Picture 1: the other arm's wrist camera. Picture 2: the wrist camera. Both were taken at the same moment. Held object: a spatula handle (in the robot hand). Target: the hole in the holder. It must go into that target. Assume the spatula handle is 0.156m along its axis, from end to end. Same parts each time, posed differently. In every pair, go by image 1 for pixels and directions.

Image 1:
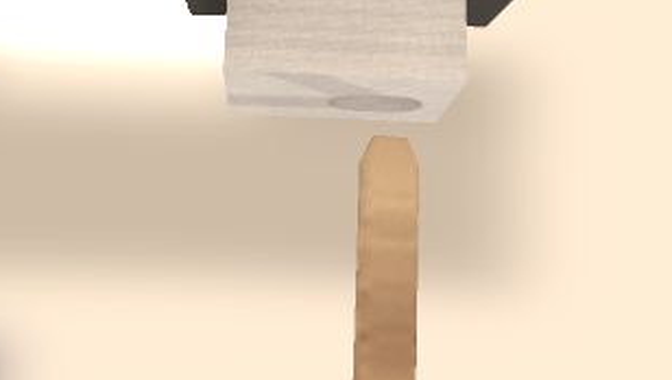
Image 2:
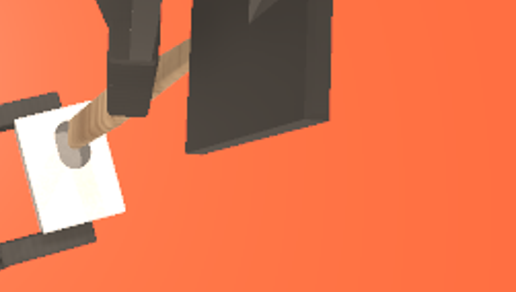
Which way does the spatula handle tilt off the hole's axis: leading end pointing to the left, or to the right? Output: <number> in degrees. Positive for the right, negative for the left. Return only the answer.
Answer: 1

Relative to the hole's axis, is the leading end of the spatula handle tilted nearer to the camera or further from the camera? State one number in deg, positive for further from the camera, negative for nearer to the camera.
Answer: -4

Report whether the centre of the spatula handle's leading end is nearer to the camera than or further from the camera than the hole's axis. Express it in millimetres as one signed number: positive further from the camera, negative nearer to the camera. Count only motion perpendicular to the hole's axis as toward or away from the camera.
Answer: 1

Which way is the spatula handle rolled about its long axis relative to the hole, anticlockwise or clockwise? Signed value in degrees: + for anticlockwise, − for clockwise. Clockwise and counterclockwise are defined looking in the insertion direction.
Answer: -18

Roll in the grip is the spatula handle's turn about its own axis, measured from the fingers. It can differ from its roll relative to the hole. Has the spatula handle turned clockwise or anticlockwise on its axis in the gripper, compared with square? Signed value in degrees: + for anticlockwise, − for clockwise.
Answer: 0

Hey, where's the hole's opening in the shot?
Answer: (374, 104)

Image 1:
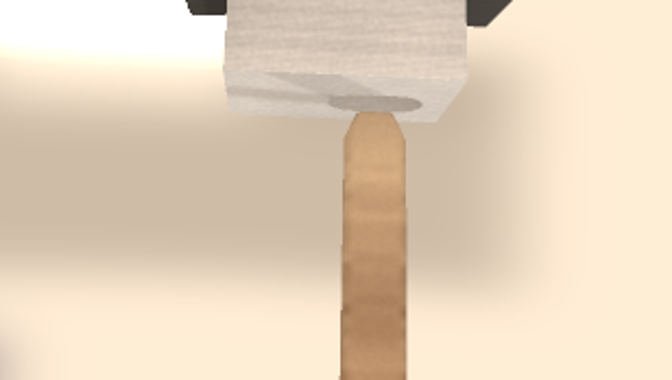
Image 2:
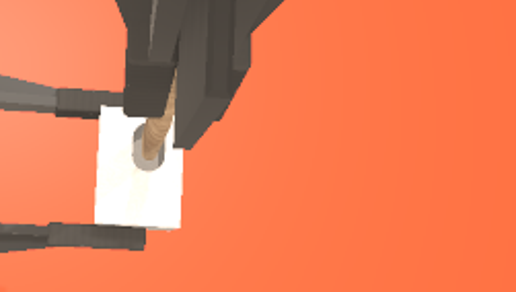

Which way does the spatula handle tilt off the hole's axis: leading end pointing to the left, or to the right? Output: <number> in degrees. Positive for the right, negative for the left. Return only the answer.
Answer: 0

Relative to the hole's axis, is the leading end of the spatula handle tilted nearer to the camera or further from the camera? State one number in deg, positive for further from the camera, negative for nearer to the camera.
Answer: 0

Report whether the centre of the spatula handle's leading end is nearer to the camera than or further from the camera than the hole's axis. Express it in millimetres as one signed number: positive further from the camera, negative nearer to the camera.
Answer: 0

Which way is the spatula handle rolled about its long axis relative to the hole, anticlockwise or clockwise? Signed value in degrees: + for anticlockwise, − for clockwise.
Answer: 0

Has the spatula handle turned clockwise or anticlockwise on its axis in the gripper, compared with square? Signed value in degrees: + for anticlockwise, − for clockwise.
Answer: 0

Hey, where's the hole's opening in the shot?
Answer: (374, 104)

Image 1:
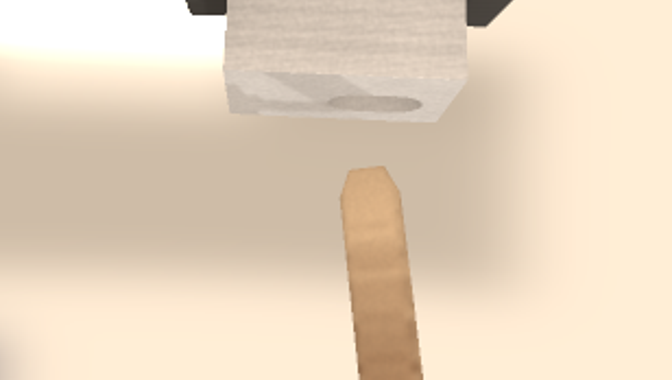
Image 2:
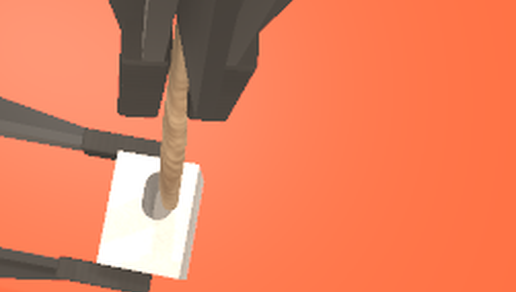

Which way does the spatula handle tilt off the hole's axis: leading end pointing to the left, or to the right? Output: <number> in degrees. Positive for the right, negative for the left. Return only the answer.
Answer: -7

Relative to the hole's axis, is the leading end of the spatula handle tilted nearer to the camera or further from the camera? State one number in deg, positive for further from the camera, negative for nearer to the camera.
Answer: -5

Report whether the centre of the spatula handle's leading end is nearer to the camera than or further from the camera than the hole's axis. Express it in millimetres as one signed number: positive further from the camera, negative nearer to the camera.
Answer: 3

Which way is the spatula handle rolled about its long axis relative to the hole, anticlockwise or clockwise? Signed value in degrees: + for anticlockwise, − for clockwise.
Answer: 20

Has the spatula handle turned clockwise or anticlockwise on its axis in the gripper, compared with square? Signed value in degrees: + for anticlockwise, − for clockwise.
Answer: 12

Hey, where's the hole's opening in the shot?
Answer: (374, 104)

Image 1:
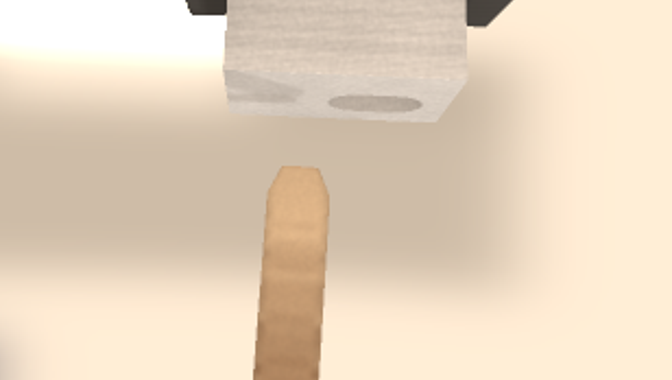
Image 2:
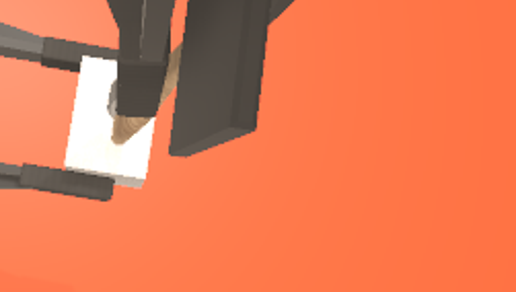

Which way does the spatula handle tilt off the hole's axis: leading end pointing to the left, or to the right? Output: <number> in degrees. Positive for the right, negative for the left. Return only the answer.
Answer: 2

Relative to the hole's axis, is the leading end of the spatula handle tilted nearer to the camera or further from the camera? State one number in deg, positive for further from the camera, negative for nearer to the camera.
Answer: -5

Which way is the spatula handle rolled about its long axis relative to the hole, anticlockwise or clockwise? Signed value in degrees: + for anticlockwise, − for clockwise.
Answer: 2

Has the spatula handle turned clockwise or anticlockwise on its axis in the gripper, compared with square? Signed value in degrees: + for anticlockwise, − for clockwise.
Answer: -4

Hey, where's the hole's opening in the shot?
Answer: (374, 104)

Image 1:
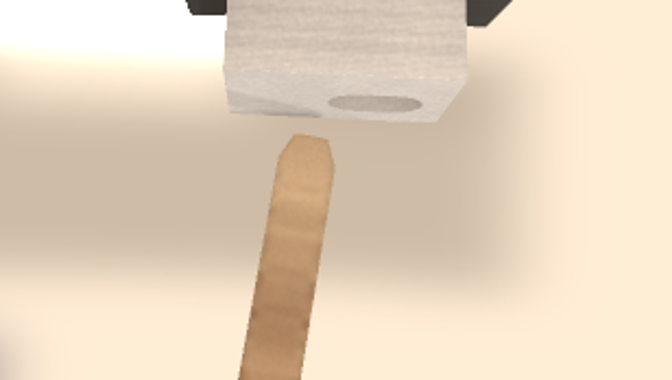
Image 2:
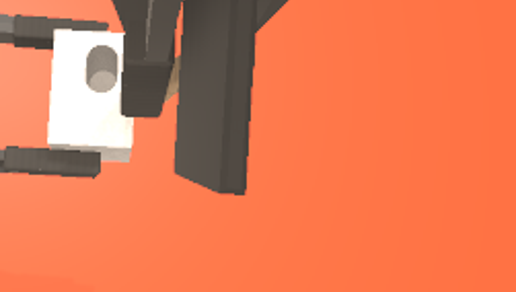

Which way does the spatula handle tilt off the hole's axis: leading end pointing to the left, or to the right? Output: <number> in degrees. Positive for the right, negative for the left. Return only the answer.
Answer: 8

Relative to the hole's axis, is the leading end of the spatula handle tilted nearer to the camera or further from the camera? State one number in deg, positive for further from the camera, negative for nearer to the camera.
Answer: -2

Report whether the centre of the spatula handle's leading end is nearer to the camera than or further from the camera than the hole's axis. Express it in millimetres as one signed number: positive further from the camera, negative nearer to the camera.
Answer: 9

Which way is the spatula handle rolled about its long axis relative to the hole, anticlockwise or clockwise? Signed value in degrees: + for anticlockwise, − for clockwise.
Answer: 0

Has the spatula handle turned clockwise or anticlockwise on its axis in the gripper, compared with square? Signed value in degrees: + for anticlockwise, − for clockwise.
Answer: 0

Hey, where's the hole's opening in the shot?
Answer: (374, 104)

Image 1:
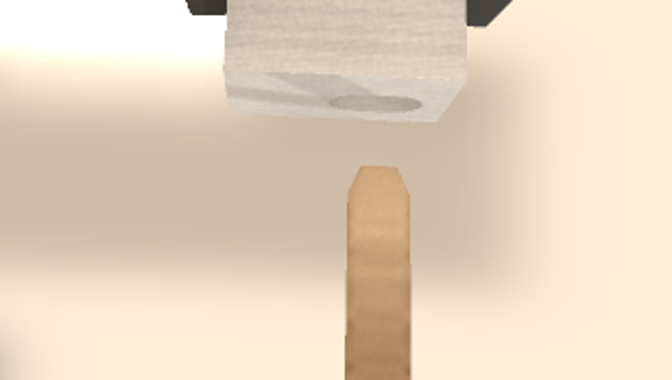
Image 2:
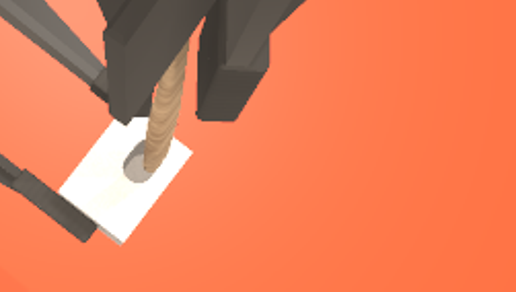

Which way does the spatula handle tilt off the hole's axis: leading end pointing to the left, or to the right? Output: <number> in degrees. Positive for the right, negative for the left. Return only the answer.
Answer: 0

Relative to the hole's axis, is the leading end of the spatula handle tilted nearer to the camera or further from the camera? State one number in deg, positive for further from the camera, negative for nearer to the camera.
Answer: 3

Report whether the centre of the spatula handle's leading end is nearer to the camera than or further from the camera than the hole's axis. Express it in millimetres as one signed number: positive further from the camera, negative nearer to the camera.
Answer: 3

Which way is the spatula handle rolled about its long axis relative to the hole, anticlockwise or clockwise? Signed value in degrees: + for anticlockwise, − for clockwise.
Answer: 3

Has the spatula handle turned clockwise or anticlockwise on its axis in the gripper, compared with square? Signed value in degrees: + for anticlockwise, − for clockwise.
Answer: -32

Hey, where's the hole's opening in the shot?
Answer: (374, 104)
